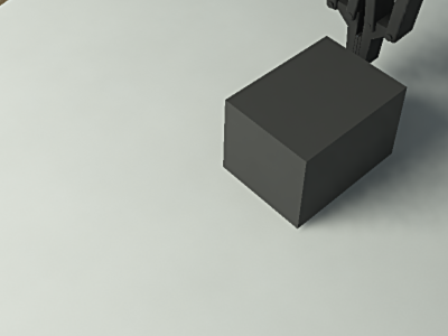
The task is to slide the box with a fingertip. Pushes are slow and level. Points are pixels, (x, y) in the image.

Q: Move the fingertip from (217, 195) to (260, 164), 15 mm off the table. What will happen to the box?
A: It slides along with almost no turn.
